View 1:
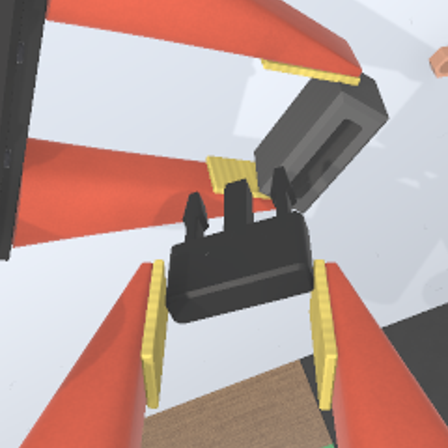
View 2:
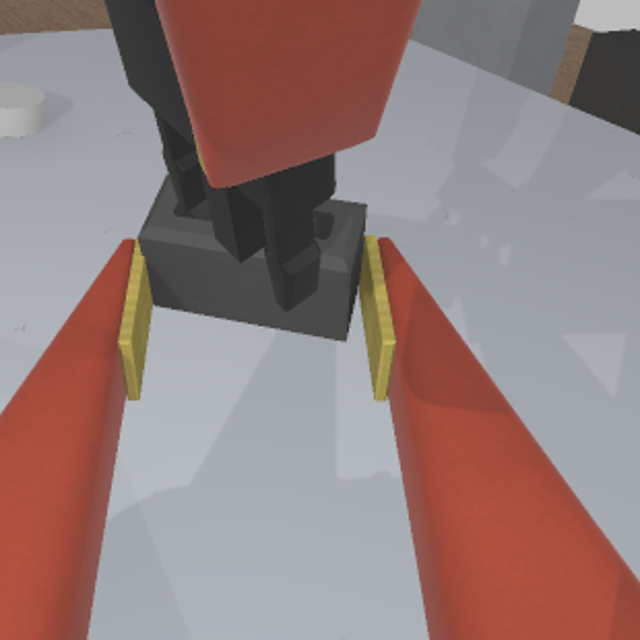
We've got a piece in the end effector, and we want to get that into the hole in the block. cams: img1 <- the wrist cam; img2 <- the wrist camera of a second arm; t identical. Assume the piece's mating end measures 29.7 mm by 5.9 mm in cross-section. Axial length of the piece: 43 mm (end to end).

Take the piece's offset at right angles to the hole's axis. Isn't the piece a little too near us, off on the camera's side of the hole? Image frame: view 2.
Yes
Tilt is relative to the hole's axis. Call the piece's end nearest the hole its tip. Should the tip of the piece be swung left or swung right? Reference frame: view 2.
It should be swung left.
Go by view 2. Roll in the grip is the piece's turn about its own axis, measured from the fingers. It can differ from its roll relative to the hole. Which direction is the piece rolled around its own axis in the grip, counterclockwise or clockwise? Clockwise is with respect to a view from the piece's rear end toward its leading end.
counterclockwise
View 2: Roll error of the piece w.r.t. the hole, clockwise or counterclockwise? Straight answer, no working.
clockwise
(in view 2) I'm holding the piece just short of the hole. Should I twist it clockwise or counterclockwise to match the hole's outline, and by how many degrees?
Counterclockwise, 38 degrees.
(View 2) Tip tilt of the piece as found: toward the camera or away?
As found, the tip is tilted 4° away from the camera.
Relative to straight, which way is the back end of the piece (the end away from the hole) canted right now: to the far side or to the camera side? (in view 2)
Camera side
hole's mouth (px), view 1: (321, 160)
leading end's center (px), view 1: (238, 189)
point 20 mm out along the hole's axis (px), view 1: (331, 202)
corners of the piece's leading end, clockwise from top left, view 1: (188, 194), (283, 165), (290, 183), (196, 211)
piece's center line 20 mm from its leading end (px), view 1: (238, 234)
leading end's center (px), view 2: (244, 242)
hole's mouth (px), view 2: (253, 214)
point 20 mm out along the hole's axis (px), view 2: (247, 134)
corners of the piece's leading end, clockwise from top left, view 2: (176, 200), (207, 180), (320, 288), (286, 312)
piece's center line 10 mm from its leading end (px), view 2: (236, 198)
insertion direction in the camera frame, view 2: [0.07, 0.65, 0.76]
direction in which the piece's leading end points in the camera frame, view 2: [0.12, 0.59, 0.80]
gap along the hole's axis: 24 mm
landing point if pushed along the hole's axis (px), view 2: (252, 335)
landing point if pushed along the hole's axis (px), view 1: (234, 138)
